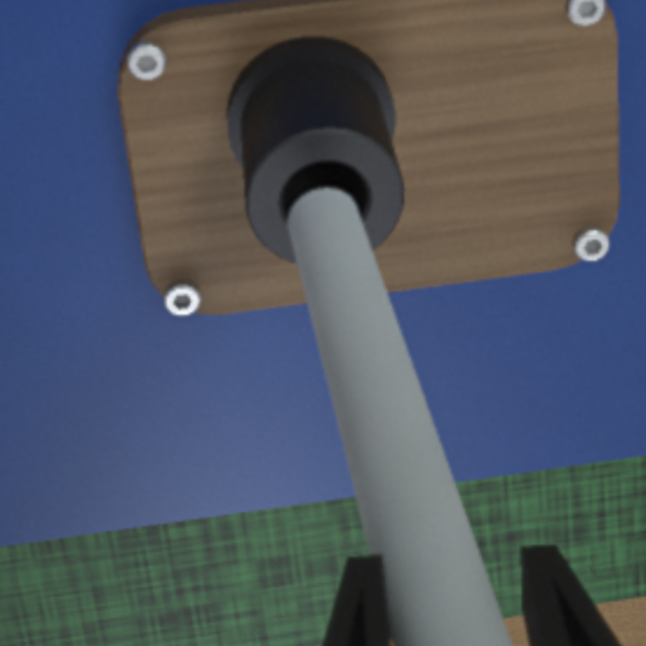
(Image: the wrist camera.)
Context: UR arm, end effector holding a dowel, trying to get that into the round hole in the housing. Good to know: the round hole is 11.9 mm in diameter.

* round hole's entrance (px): (325, 200)
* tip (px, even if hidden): (321, 214)
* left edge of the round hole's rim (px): (283, 208)
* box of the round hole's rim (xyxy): [282, 163, 368, 237]
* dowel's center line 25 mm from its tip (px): (362, 350)
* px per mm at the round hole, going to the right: 7.2
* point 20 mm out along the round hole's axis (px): (343, 299)
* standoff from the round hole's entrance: 6.8 mm
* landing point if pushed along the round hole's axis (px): (316, 184)
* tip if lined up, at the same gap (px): (331, 231)

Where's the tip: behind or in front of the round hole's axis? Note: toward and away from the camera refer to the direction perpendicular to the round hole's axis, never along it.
in front

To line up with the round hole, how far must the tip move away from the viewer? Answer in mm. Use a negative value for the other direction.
2.8

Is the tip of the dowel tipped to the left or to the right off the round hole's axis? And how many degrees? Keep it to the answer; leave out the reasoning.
5° left
